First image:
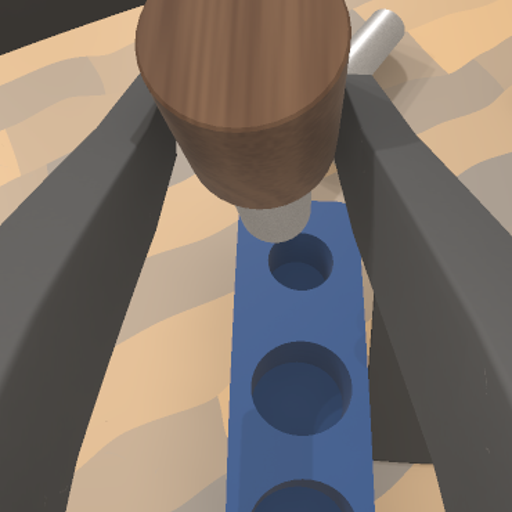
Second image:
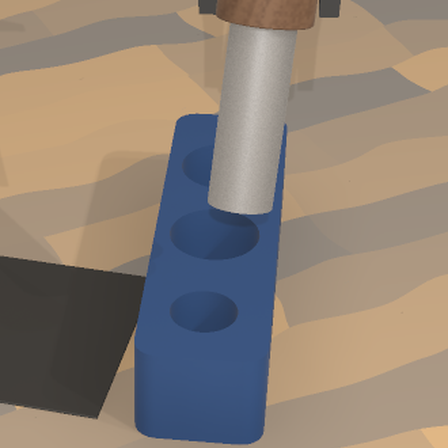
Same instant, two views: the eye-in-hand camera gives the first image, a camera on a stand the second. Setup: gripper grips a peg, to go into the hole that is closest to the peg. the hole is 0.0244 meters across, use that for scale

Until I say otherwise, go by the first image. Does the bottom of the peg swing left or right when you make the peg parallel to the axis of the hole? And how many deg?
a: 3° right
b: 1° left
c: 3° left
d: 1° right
c
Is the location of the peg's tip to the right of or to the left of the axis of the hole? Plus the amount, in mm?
Left, 10.5 mm
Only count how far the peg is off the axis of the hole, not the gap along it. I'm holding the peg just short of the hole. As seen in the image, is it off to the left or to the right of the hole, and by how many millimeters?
To the left, 10.5 mm
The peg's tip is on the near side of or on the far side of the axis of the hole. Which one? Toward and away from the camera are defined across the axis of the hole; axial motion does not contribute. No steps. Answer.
Near side
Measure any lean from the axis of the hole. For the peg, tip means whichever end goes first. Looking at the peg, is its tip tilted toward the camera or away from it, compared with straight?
away
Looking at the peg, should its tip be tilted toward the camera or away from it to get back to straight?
toward
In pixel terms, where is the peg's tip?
(275, 207)
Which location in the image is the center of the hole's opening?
(300, 261)
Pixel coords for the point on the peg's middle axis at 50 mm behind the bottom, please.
(264, 155)
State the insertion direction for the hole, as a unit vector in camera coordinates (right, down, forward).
[-0.07, 0.66, 0.75]
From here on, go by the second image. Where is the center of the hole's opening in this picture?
(203, 311)
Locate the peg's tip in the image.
(239, 204)
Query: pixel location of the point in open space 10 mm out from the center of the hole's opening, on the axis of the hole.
(204, 288)
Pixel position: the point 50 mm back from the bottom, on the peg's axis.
(259, 59)
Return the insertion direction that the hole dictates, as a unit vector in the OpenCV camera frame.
[0.04, 0.79, 0.61]
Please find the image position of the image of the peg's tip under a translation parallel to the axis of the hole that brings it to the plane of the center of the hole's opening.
(235, 306)
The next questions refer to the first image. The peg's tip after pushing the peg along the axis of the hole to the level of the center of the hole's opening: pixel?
(271, 269)
